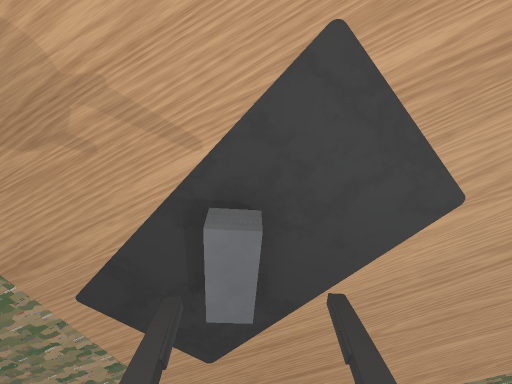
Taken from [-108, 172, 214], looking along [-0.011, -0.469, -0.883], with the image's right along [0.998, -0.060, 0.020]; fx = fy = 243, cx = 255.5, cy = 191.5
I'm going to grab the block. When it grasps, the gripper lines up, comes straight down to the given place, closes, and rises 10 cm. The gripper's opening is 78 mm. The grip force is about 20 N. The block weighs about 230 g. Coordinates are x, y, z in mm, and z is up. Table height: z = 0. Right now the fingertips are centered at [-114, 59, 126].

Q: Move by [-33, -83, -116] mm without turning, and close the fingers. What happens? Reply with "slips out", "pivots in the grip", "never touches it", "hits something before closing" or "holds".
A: holds
